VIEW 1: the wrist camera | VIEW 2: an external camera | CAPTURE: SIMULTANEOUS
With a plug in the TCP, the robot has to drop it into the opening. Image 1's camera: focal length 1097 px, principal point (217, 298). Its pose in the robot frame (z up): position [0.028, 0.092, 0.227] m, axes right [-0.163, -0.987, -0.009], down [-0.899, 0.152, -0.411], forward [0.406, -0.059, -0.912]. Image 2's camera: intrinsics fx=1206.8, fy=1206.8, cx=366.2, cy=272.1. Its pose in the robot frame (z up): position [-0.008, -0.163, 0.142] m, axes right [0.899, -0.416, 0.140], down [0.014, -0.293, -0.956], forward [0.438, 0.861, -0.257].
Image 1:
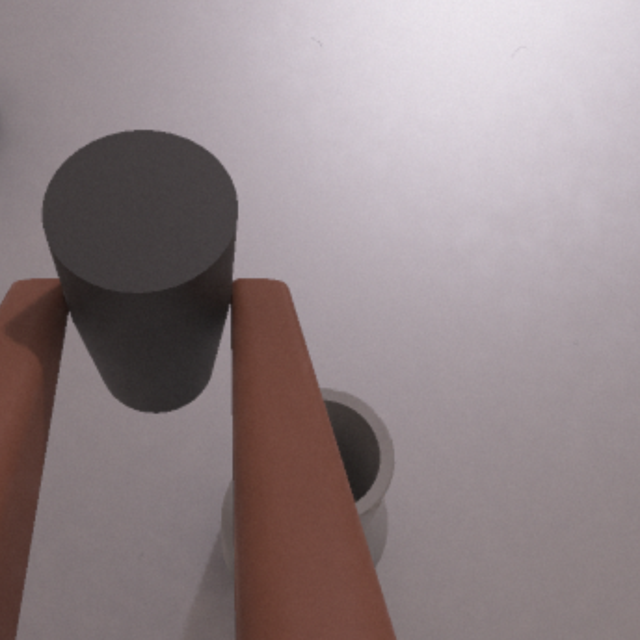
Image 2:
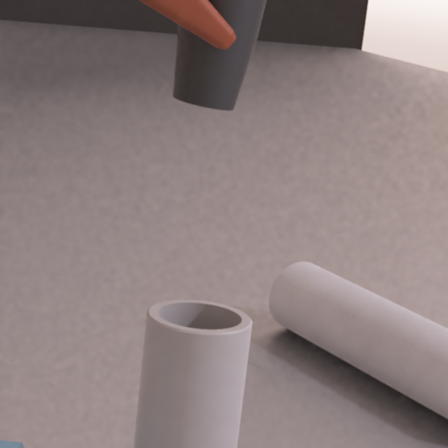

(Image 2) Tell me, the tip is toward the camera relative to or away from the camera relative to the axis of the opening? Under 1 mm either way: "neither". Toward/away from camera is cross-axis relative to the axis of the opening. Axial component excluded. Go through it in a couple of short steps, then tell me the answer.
Image 2: tip at (203, 102), opening at (200, 315)
Image 1: tip at (157, 360), opening at (322, 454)
Let g be the gap along the axis, d the offset away from image 2's camera, and s the offset to the right in image 2
s ≈ -4.2 mm
In image 2 it looks 46.9 mm out along the axis: 0.95 g + 0.31 d = 46.9
In image 1 it looks -22.0 mm across the axis (right is positive): -0.99 d - 0.14 s = -22.0
Solving: g = 41.9 mm, d = 22.8 mm
Answer: Away
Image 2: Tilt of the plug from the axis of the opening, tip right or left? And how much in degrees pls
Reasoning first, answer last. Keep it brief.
Tip at (203, 102)
20 mm back along its center line: (221, 12)
If it were straight, that would be at (213, 11)
The difference has a component of 8.3 px right
At about 4.65 px/mm, that's 8.3 / 4.65 = 1.8 mm
Its back end leans asin(1.8 / 20) = 5° that way, so its tip points left
Answer: Left, 5°
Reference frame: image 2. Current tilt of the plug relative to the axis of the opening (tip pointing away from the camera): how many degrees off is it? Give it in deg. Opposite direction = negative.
0
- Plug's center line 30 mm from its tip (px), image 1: (141, 223)
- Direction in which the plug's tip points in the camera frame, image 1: [0.00, 0.49, 0.87]
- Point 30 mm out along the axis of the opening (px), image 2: (215, 178)
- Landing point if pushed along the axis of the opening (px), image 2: (184, 283)
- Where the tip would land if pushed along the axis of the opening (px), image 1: (173, 457)
